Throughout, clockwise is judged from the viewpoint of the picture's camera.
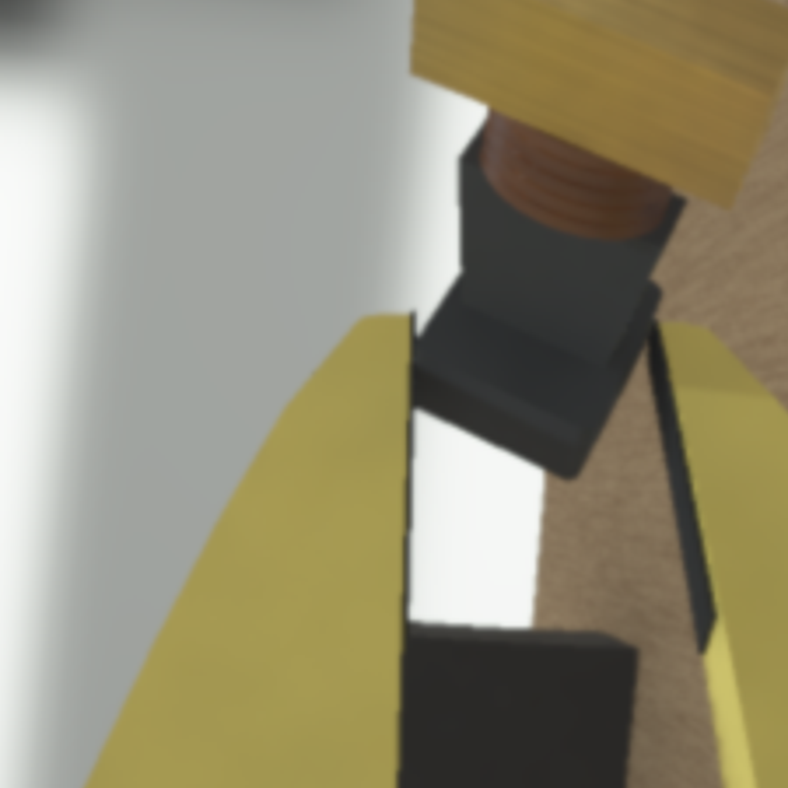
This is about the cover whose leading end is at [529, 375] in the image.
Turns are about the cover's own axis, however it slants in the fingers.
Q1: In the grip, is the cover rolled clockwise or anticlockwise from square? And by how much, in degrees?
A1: Clockwise, 26.8°

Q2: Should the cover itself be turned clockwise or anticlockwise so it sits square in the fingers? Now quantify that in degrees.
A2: Anticlockwise, 26.8°
